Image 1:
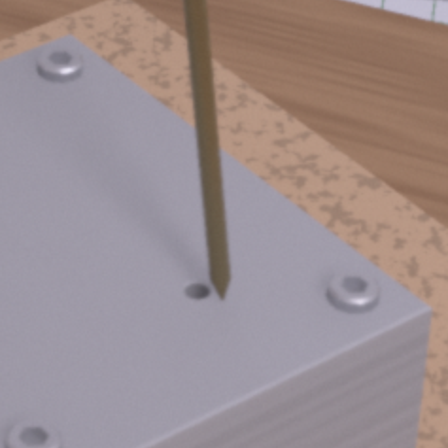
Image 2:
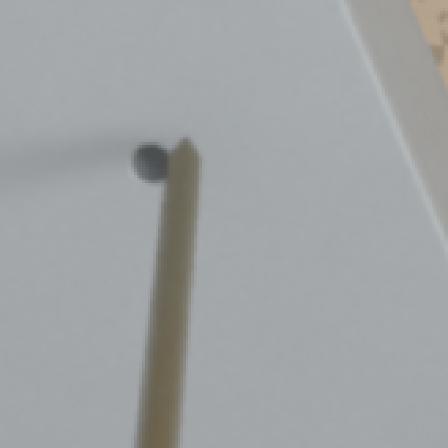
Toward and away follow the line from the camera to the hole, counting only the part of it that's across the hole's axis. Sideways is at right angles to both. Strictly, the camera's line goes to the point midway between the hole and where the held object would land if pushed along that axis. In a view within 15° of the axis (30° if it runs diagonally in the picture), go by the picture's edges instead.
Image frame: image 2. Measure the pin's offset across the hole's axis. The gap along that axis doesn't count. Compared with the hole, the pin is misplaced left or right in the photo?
Right
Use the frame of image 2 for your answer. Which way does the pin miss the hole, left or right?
right
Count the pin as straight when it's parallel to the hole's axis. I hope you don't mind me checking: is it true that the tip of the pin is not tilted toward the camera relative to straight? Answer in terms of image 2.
No
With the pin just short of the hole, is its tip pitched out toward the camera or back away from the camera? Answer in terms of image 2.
Out toward the camera
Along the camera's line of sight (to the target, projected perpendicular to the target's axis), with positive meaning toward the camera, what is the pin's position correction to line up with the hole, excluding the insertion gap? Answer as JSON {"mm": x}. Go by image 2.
{"mm": -2.7}
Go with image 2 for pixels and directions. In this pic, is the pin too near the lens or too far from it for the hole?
Too near
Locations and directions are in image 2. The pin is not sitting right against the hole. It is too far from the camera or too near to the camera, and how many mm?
Too near to the camera, by 2.7 mm.
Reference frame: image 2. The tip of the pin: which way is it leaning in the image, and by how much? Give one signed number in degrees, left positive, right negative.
9°
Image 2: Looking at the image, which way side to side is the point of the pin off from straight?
Left
